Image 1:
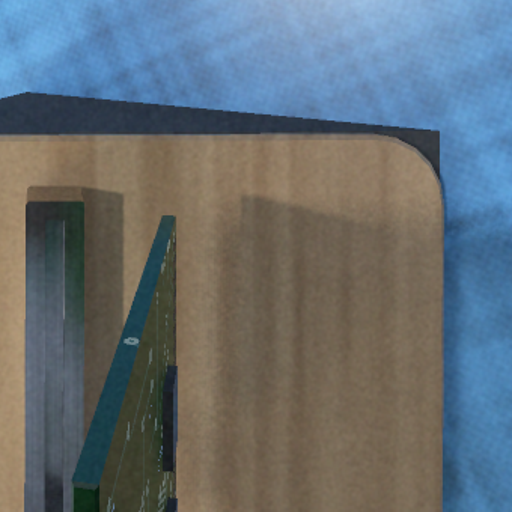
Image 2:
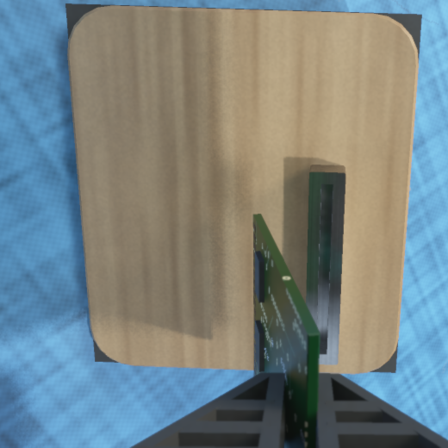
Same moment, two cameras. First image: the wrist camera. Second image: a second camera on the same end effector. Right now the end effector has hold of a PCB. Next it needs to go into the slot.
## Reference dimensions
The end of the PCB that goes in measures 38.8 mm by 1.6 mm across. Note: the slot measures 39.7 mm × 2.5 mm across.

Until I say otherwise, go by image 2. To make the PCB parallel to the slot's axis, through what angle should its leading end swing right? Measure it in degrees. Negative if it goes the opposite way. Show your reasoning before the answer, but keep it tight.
Leading end at (257, 303)
30 mm back along its center line: (283, 383)
If it were straight, that would be at (235, 384)
The difference has a component of 47.2 px right
At about 6.26 px/mm, that's 47.2 / 6.26 = 7.5 mm
Its back end leans asin(7.5 / 30) = 14° that way, so its leading end points left
=> +14
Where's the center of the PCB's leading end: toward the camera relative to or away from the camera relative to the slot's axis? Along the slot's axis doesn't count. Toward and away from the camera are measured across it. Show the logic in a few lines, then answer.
Image 2: leading end at (257, 303), slot at (324, 272)
Image 1: leading end at (169, 377), slot at (54, 373)
Let g be the gap along the axis, d the offset away from image 2's camera, and s the offset to the right in image 2
s ≈ -13.0 mm
In image 2 it looks 6.7 mm out along the axis: 0.38 g + 0.92 d + 0.12 s = 6.7
In image 1 it looks 1.0 mm out along the axis: 0.46 g - 0.88 d - 0.13 s = 1.0
Solving: g = 8.8 mm, d = 5.4 mm
=> Away
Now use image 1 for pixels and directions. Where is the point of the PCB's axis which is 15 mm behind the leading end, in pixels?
(155, 454)
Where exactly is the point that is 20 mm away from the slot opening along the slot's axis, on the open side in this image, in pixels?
(56, 474)
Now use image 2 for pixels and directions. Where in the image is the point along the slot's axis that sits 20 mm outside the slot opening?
(322, 313)
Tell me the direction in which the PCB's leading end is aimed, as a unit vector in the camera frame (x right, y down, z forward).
[-0.23, -0.29, 0.93]
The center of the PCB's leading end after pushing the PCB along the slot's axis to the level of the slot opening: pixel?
(261, 286)
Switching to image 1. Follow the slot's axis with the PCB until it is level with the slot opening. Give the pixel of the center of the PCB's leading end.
(158, 343)
